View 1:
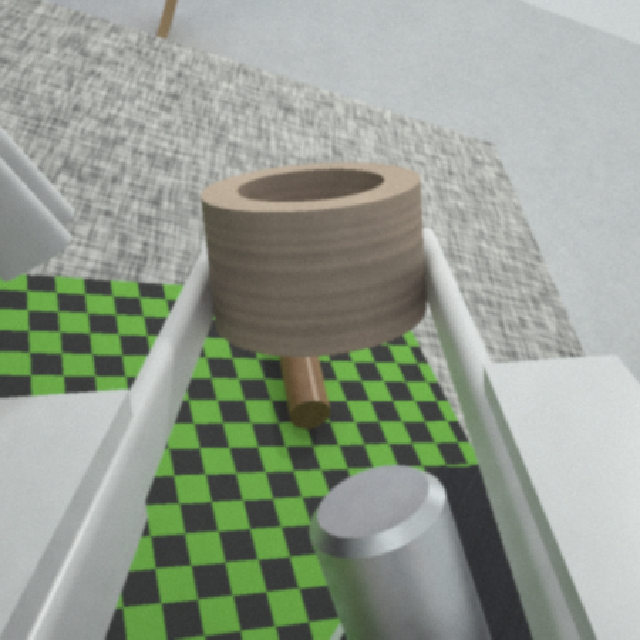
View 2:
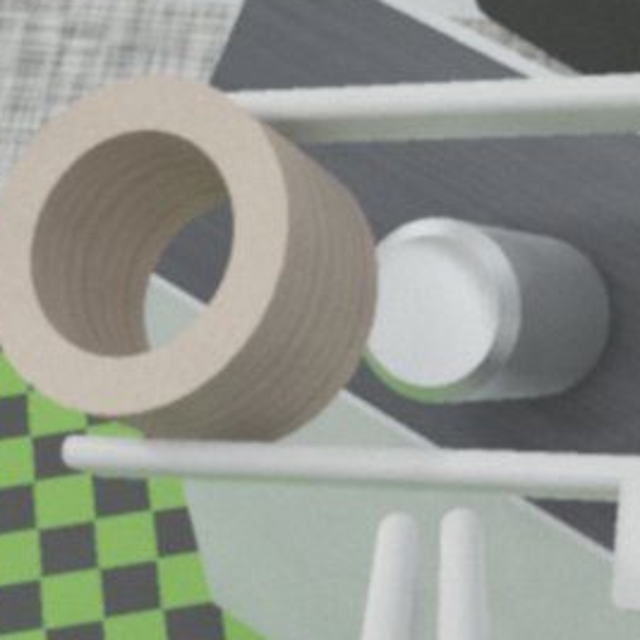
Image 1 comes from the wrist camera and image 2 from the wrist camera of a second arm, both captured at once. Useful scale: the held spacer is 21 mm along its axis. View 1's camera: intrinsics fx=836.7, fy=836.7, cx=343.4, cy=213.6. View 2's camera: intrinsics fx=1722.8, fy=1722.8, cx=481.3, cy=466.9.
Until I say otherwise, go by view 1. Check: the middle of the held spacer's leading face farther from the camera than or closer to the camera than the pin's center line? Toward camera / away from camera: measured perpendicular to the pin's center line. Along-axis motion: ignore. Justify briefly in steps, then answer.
View 1: leading end at (321, 313), pin at (372, 499)
View 2: leading end at (236, 299), pin at (428, 310)
Let g be the gap along the axis, d the offset away from view 1's camera, and s the offset to the right in view 1
s ≈ 1.7 mm
In view 1 it looks 29.4 mm out along the axis: 0.86 g + 0.52 d = 29.4
In view 2 it looks 20.7 mm out along the axis: 0.41 g + 0.9 d + 0.17 s = 20.7
Solving: g = 28.3 mm, d = 9.8 mm
Final answer: Farther

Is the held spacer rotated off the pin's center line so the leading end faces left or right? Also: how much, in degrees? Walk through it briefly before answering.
Leading end at (321, 313)
20 mm back along its center line: (311, 192)
If it were straight, that would be at (282, 197)
The difference has a component of 28.8 px right
At about 6.44 px/mm, that's 28.8 / 6.44 = 4.5 mm
Its back end leans asin(4.5 / 20) = 13° that way, so its leading end points left
Final answer: 13° left

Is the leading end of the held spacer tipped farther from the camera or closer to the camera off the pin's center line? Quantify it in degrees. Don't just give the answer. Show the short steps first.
If it were straight, the held spacer would be seen about 71° from end-on
It's seen about 69° from end-on
Its back end leans 71 - 69 = 2° closer to the camera, so its leading end points farther from the camera
Final answer: 2° farther
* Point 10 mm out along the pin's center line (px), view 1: (354, 444)
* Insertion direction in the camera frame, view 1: [0.30, 0.93, 0.22]
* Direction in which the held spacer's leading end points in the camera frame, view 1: [0.07, 0.97, 0.25]
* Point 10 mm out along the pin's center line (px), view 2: (393, 308)
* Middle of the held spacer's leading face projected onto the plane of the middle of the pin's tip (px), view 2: (355, 306)
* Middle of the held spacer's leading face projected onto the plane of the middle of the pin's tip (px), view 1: (372, 466)

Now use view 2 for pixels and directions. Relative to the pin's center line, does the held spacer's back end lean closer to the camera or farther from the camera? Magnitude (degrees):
1° closer

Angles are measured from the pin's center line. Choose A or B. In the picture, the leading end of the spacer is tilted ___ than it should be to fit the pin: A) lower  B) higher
A

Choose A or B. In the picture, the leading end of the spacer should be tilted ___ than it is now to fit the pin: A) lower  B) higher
B
